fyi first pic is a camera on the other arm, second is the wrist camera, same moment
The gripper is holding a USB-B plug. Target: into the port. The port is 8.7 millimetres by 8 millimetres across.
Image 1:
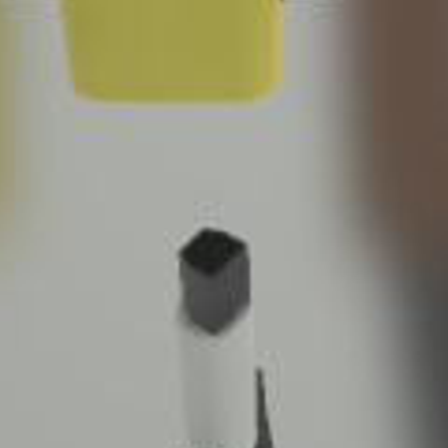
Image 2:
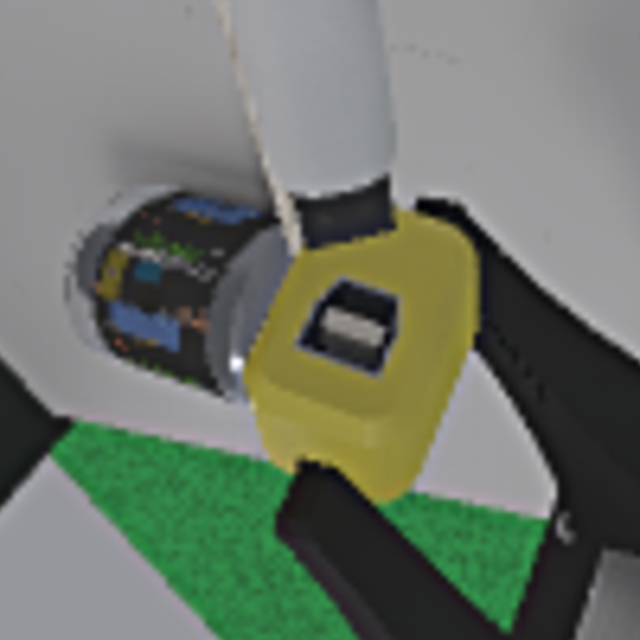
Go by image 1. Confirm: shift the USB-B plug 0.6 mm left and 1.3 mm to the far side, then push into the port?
Not yet. Turn the USB-B plug 35 degrees clockwise, as seen from its tail end. Then make that move, and slide it straight in.
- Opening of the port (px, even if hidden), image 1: [195, 66]
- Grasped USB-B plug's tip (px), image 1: [210, 250]
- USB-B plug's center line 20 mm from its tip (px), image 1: [216, 341]
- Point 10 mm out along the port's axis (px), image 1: [199, 128]
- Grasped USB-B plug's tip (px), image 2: [344, 205]
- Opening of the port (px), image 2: [353, 324]
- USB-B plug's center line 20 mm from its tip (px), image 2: [322, 94]
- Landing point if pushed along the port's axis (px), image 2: [361, 334]
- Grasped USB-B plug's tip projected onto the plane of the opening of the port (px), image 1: [200, 72]
